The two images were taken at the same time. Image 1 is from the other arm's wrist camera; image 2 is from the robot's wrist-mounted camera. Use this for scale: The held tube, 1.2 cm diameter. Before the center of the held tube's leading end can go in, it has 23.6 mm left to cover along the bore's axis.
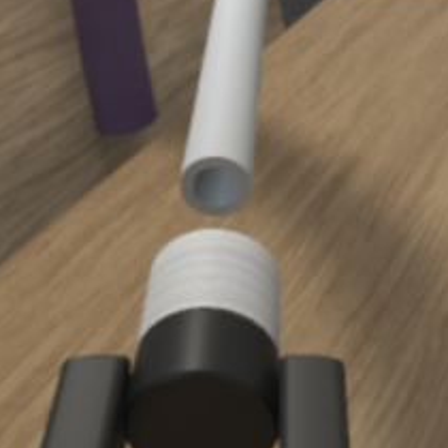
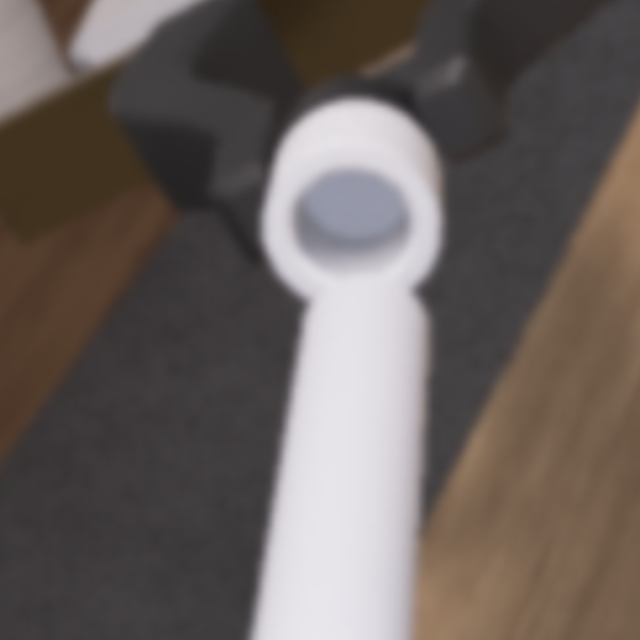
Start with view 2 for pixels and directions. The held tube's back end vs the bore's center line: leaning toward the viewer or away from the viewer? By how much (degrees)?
away, 1.3°

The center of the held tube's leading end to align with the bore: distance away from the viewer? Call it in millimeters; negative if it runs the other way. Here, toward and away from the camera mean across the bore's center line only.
-0.8

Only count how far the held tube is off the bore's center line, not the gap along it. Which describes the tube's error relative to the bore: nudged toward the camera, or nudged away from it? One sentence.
It's nudged away from the camera.

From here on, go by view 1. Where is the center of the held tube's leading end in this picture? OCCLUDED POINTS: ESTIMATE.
(215, 186)

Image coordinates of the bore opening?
(215, 281)

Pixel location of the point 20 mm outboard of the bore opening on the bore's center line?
(224, 190)

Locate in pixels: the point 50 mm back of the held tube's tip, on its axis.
(236, 39)

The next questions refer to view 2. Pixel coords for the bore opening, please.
(351, 228)

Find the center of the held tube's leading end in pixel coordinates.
(366, 331)

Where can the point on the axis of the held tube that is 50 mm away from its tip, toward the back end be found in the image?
(335, 618)

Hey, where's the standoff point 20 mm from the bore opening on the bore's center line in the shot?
(342, 306)

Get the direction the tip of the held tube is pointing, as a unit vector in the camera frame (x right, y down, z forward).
[-0.01, -0.38, 0.93]

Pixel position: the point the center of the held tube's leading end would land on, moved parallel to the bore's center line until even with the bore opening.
(375, 238)

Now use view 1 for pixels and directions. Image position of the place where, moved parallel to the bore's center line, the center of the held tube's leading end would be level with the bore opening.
(204, 293)

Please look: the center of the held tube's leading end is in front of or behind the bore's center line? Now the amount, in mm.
behind, 2.3 mm
